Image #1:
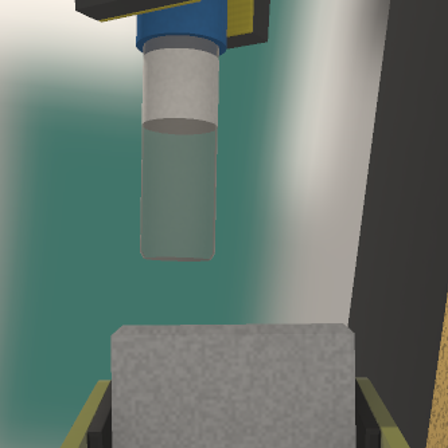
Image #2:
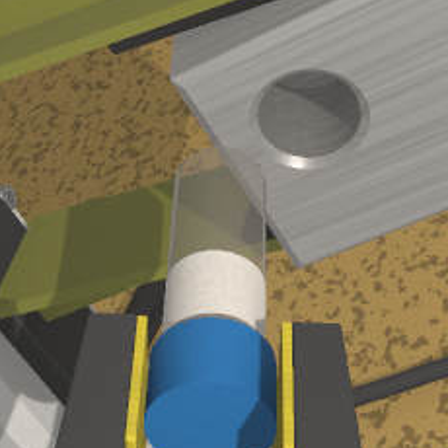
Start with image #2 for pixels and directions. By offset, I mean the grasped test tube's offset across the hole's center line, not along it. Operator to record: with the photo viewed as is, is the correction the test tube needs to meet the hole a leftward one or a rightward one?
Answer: Rightward

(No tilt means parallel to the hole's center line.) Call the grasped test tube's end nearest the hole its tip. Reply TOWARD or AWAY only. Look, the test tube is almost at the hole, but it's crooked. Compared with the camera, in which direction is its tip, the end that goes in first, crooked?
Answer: TOWARD

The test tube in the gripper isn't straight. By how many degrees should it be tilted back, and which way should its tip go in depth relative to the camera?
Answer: 2°, tip away from the camera

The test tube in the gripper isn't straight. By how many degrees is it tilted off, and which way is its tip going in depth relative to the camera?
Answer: 2°, tip toward the camera

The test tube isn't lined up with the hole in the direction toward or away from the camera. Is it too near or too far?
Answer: Too far
